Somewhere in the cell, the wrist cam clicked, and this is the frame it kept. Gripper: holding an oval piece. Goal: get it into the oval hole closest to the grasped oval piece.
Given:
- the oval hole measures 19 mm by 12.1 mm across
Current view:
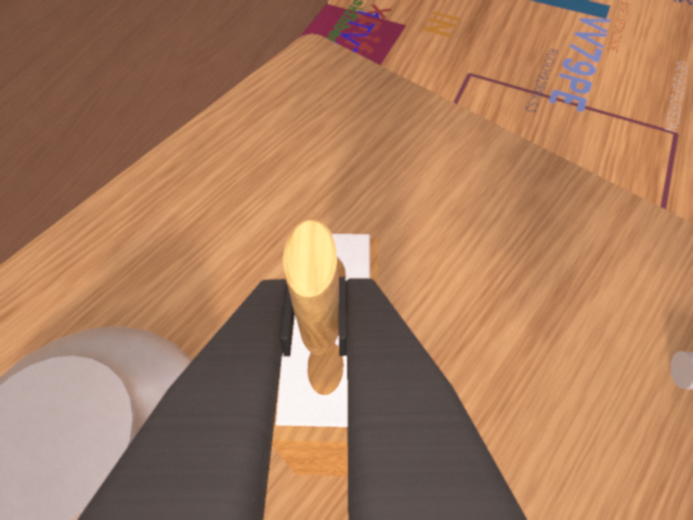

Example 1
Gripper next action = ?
It's lined up and straight, so push it straight in.
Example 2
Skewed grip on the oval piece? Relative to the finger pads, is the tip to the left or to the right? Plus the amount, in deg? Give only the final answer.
Left, 0.2°
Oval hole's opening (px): (325, 365)
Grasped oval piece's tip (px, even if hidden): (319, 323)
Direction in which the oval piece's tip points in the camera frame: [0.01, 0.50, 0.87]
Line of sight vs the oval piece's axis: 22.0°
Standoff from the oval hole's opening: 35 mm
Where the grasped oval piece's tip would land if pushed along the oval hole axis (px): (325, 365)
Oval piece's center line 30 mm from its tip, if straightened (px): (311, 267)
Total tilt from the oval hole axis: 0.9°
